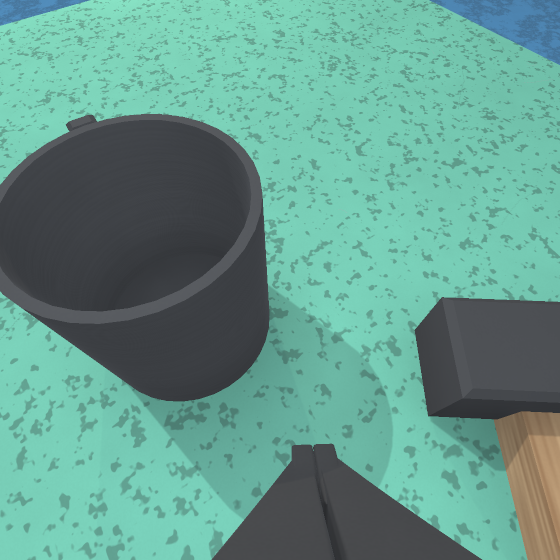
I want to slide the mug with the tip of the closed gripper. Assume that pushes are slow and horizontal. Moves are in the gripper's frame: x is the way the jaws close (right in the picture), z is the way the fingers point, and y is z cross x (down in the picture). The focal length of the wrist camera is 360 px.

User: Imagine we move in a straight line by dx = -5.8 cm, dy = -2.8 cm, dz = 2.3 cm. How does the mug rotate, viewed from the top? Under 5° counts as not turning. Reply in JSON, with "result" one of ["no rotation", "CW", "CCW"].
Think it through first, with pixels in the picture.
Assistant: The push goes from (312, 455) to (137, 345).
In the picture, it goes mostly left.
The center of mass is at (165, 273). Projected to the push's height, it's at (152, 248).
The push's line passes below the center of mass.
Pushing left, below the center of mass, turns it clockwise.
Answer: {"result": "CW"}
